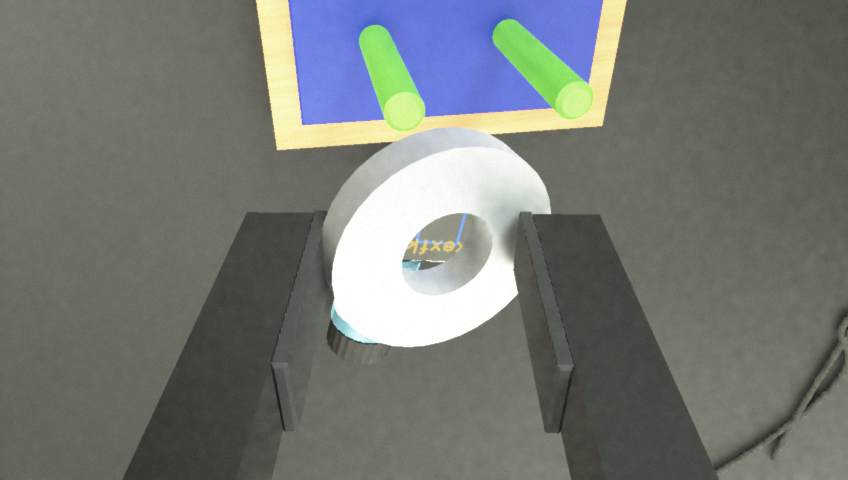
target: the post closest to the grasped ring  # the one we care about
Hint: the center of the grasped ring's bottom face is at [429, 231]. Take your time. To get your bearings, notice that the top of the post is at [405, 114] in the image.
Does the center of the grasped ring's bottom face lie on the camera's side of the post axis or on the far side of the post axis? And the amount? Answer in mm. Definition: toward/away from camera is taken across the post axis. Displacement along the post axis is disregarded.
Far side, 0.8 mm

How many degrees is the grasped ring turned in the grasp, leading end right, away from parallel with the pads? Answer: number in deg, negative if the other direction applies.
-23

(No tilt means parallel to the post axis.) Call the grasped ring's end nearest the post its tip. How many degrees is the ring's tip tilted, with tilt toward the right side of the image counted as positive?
-11°

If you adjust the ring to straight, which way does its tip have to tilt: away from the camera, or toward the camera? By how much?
Away from the camera, 5 degrees
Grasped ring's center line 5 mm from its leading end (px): [441, 246]
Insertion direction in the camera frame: [-0.19, -0.57, 0.80]
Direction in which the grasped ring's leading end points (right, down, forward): [-0.39, -0.55, 0.74]
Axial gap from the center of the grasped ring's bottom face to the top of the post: 47.8 mm
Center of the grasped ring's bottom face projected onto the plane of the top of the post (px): [391, 123]
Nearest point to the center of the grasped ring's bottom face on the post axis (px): [449, 220]
